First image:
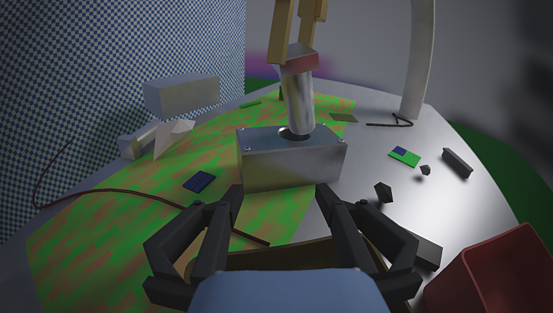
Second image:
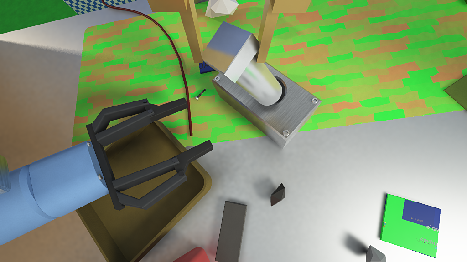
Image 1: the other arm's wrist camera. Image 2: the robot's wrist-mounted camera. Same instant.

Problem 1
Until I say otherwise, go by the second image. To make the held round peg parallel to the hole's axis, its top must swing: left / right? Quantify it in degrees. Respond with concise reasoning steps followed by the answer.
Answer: Tip at [269, 93]
50 mm back along its center line: [245, 69]
If it were straight, that would be at [271, 65]
The difference has a component of 25.3 px left
At about 1.3 px/mm, that's 25.3 / 1.3 = 19.5 mm
Its top leans asin(19.5 / 50) = 23° that way, so its tip points right
Final answer: right, 23°
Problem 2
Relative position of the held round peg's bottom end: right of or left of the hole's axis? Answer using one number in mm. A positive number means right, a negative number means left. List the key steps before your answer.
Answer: Tip at [269, 93], hole at [269, 90]
Gap along the axis ≈ 9.4 mm
Pushed straight in, it lands at [269, 97]
Its miss has a component of 0.3 px right
Scale that way ≈ 0.98 px/mm
Offset = 0.3 / 0.98 = 0.3 mm
Final answer: 0.3
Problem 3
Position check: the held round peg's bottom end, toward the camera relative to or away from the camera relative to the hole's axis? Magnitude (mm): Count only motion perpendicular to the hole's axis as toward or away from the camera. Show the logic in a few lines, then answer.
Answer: The second image: tip at [269, 93], hole at [269, 90]
The first image: tip at [302, 127], hole at [294, 133]
Let g be the gap along the axis, d the offset away from the second image's camera, and s the offset to the right in the second image
s ≈ 0.3 mm
In the second image it looks -3.2 mm out along the axis: 0.43 g + 0.9 d = -3.2
In the first image it looks 7.0 mm out along the axis: 0.91 g + 0.21 d + 0.36 s = 7.0
Solving: g = 9.4 mm, d = -8.1 mm
Final answer: toward, 8.1 mm
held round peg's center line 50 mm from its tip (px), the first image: [296, 84]
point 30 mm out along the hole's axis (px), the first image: [297, 105]
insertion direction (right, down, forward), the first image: [-0.05, 0.86, 0.51]
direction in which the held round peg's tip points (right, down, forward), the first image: [0.18, 0.63, 0.75]
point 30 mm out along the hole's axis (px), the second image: [270, 75]
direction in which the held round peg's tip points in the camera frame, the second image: [0.52, 0.24, 0.82]
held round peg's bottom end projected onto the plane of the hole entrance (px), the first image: [301, 135]
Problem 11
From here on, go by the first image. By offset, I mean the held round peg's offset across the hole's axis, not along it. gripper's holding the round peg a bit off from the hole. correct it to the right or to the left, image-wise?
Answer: to the left
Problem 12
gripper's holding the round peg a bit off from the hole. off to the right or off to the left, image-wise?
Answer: to the right
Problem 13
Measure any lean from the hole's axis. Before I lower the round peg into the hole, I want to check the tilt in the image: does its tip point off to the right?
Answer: Yes
